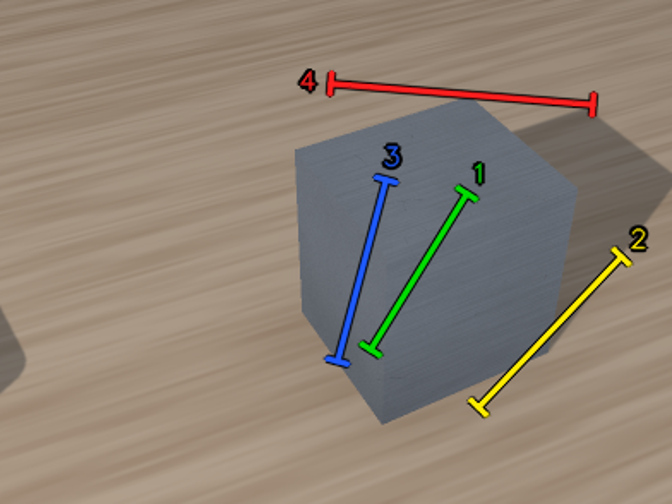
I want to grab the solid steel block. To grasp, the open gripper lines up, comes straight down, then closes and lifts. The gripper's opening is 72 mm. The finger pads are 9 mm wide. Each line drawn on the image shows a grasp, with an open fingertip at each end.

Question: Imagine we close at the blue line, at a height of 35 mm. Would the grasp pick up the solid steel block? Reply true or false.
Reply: false
